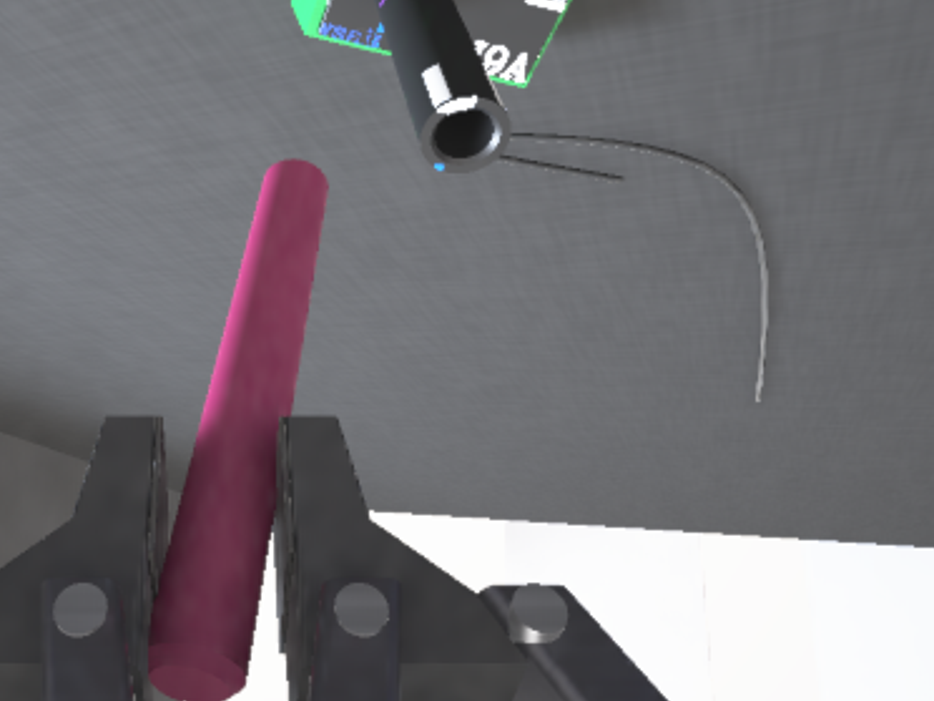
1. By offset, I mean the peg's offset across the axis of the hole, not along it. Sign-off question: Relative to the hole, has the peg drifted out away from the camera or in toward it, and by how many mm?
In toward the camera, 16.5 mm

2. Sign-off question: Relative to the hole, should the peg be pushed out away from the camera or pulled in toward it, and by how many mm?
Out away from the camera, 16.5 mm

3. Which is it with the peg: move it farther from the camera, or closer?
Move it farther from the camera, 16.5 mm.

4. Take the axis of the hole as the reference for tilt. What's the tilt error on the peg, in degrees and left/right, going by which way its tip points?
11° right

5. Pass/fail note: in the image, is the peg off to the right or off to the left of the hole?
Off to the left

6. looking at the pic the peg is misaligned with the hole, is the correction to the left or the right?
to the right

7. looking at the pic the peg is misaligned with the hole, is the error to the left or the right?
to the left
